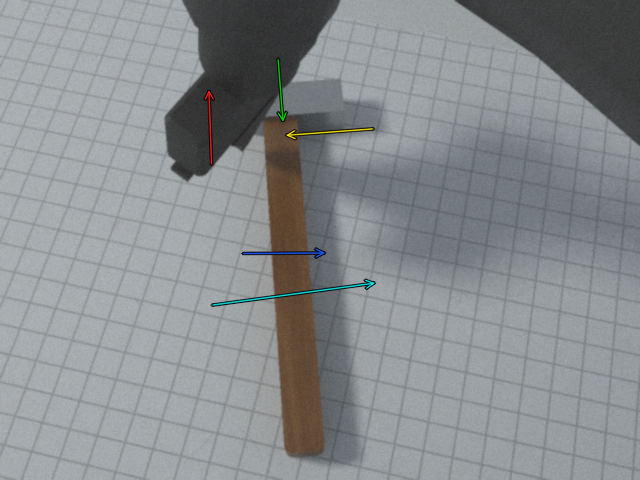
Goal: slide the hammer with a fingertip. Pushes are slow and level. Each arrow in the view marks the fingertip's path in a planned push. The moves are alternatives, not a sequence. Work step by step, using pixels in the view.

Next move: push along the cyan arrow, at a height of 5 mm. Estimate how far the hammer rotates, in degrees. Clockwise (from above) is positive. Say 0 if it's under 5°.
Center of mass: (285, 128)
Path: (212, 305) to (373, 283)
Looking along the push, its line passes 120 mm right of the center of mass.
Pushing on the right turns it counterclockwise.
Answer: -31

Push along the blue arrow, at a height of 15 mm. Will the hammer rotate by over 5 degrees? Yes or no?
Center of mass: (285, 128)
Path: (243, 253) to (323, 252)
Looking along the push, its line passes 95 mm right of the center of mass.
Pushing on the right turns it counterclockwise.
Answer: Yes
